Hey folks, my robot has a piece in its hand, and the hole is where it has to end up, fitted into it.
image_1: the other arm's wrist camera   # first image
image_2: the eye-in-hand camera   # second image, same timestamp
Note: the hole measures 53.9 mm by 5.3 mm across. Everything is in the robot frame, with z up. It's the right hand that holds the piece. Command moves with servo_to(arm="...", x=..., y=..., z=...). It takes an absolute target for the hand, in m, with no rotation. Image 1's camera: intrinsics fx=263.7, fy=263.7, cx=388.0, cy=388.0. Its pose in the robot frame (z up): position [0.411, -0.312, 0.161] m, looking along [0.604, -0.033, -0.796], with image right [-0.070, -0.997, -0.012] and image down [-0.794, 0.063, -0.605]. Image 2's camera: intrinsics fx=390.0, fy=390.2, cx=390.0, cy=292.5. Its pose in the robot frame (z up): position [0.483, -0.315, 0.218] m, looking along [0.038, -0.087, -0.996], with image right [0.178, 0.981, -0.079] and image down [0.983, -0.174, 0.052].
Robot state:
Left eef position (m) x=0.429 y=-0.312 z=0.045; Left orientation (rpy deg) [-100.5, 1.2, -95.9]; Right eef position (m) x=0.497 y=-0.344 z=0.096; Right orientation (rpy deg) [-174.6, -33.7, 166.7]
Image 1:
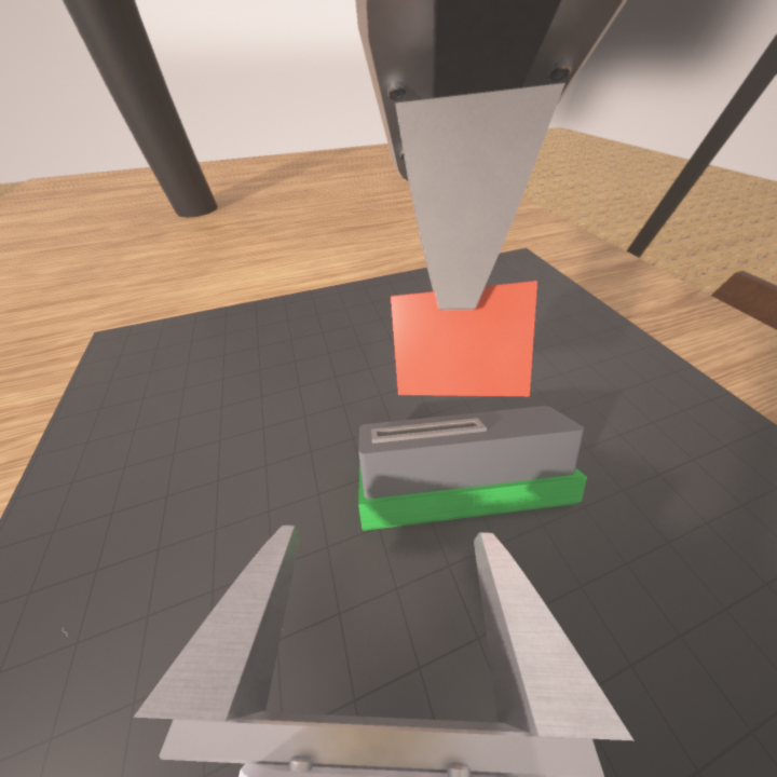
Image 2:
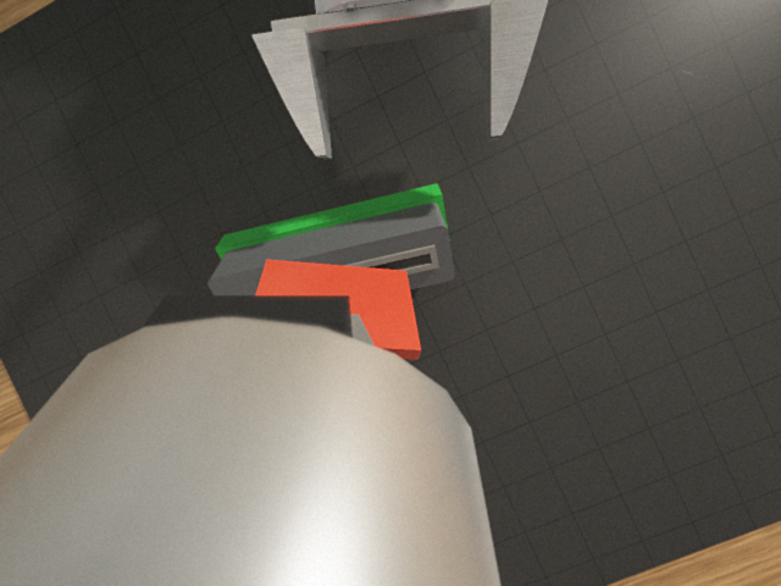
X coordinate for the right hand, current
0.497
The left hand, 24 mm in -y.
servo_to(arm="left", x=0.429, y=-0.336, z=0.045)
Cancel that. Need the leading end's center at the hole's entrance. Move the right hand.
servo_to(arm="right", x=0.499, y=-0.334, z=0.063)
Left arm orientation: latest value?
[-100.5, 1.2, -95.9]
